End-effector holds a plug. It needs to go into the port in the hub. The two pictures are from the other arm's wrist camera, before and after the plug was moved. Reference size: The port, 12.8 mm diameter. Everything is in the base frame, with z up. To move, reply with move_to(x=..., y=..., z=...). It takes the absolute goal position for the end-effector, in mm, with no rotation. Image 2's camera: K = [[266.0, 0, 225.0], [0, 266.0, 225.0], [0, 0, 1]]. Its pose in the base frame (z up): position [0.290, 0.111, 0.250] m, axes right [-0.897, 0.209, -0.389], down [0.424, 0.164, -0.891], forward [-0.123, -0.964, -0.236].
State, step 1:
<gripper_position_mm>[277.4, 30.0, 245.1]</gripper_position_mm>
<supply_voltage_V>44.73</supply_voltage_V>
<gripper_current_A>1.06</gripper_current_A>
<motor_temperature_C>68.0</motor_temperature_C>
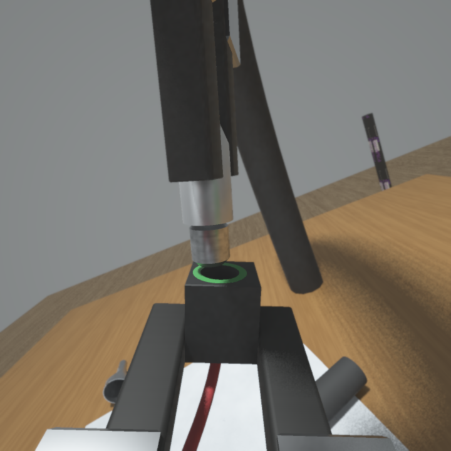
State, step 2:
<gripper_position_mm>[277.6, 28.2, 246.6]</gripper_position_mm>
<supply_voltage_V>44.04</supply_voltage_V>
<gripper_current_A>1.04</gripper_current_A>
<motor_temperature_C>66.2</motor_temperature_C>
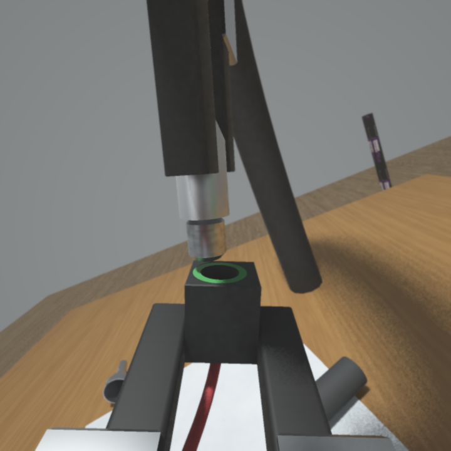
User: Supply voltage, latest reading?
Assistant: 44.04 V
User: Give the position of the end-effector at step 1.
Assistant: [277.4, 30.0, 245.1]
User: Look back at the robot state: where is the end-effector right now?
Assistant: [277.6, 28.2, 246.6]
